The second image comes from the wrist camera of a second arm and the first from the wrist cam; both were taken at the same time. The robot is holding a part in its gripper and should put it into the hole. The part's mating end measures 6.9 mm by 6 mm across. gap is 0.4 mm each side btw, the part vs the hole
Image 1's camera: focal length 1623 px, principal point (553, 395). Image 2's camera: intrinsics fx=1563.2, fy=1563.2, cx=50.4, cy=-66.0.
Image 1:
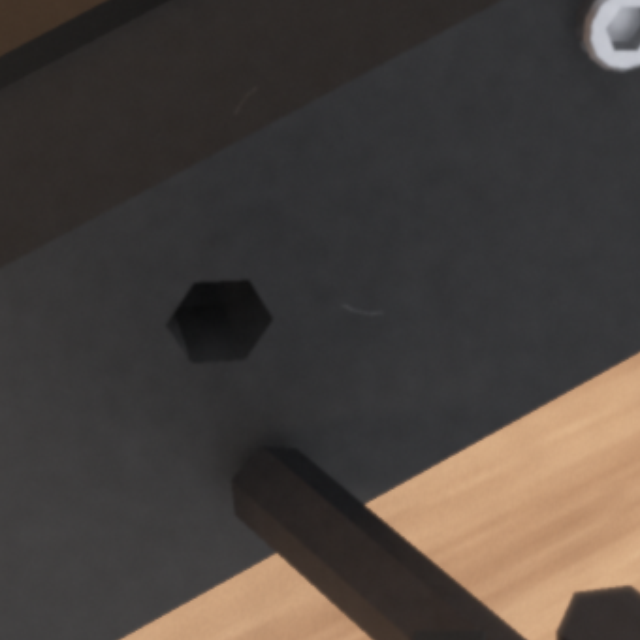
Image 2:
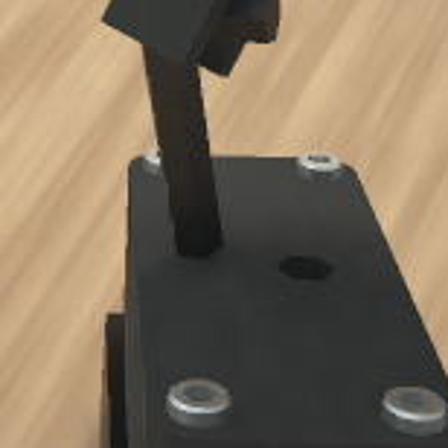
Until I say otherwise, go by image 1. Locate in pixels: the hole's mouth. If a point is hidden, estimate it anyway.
(220, 321)
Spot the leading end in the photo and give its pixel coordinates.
(262, 478)
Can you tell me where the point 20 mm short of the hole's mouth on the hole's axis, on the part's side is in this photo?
(281, 482)
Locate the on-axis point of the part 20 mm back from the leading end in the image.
(425, 620)
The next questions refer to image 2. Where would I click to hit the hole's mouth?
(306, 268)
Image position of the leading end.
(198, 244)
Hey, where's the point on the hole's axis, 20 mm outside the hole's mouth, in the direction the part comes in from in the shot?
(316, 118)
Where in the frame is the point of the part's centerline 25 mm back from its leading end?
(175, 92)
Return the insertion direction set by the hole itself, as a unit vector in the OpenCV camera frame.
[-0.02, 0.97, 0.23]
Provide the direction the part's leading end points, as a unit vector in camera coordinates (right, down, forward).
[0.16, 0.83, 0.53]
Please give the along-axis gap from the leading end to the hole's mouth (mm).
1 mm
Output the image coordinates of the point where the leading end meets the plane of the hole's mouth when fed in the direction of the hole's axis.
(198, 252)
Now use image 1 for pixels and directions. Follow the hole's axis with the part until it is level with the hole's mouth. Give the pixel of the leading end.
(259, 470)
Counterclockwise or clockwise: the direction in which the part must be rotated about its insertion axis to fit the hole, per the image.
counterclockwise
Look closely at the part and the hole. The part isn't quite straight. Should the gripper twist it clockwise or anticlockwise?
anticlockwise
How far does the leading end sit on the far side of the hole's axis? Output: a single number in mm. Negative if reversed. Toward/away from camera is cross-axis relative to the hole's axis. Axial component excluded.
14
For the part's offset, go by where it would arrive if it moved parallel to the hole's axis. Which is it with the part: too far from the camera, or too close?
Too far from the camera, 14 mm.
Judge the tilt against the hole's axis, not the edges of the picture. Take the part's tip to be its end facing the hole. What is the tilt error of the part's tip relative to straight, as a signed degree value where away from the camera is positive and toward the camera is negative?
-7°
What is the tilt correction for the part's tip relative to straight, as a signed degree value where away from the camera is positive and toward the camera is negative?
+7°
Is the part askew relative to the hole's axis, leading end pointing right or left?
Left
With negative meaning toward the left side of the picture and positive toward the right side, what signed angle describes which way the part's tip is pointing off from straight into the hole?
-21°
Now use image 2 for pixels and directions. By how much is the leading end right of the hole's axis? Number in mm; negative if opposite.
-14
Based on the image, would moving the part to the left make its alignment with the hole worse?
Yes
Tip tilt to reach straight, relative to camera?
21° toward the camera.
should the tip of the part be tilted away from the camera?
no
